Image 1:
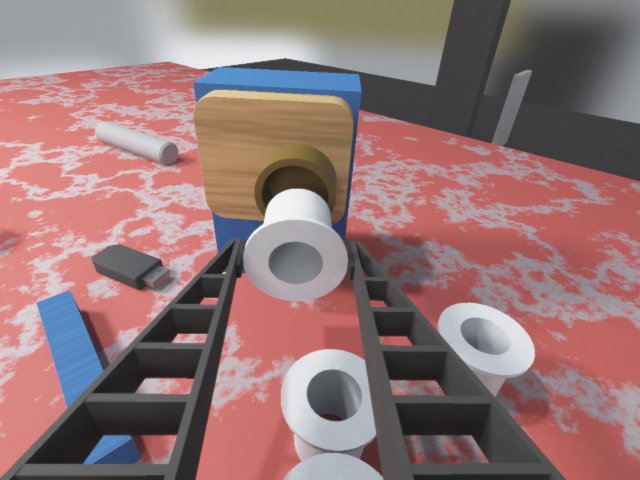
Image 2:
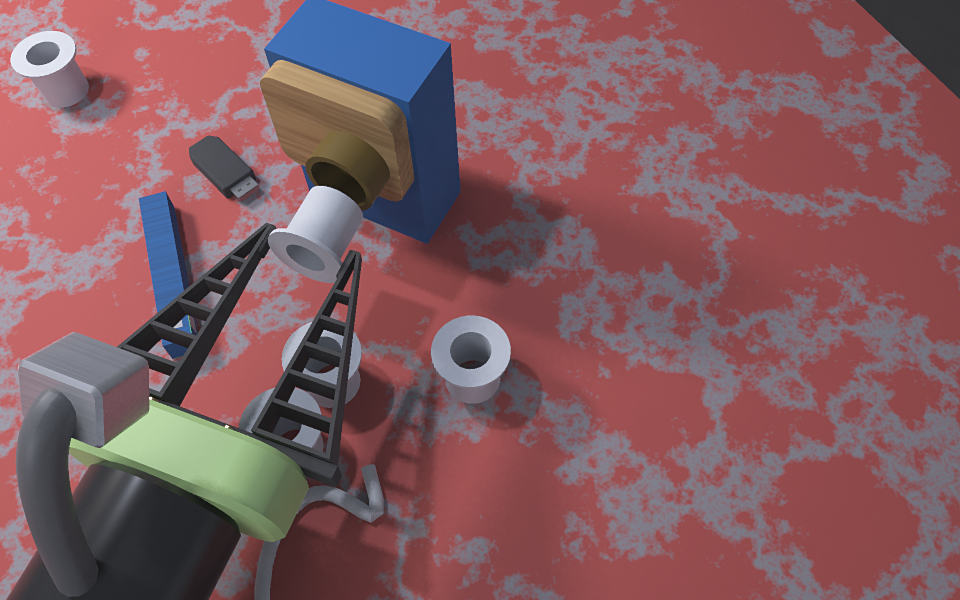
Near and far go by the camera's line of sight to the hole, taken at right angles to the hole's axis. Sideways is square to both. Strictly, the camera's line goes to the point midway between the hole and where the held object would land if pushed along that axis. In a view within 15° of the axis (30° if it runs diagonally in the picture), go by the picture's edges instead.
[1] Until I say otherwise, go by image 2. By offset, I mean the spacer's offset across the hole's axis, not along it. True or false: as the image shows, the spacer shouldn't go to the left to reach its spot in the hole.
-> False

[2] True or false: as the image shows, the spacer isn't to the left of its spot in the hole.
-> True

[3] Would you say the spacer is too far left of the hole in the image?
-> No

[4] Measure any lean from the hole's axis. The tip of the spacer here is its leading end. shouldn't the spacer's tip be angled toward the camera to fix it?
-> yes

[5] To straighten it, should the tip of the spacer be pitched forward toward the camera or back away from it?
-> The tip should be pitched forward toward the camera.

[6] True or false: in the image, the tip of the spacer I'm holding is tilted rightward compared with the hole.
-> False

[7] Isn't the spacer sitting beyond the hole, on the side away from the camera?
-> Yes

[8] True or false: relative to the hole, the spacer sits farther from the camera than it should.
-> True
